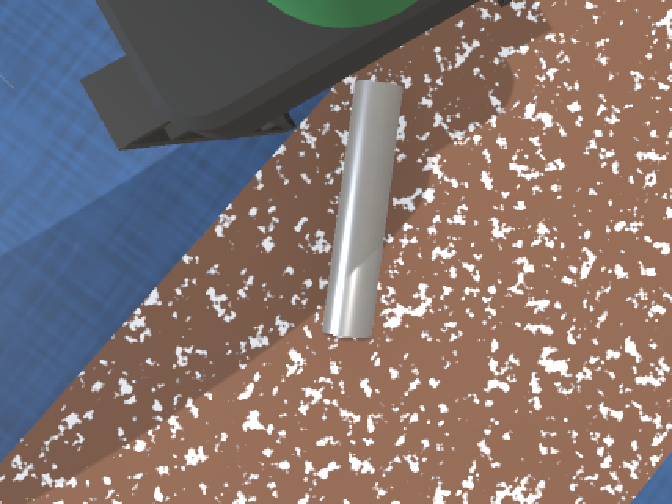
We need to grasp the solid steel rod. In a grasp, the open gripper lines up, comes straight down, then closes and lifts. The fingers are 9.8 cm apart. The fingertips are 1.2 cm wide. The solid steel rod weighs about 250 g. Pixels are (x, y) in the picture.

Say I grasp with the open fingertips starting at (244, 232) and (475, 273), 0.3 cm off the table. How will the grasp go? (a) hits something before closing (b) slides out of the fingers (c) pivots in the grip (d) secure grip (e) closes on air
d
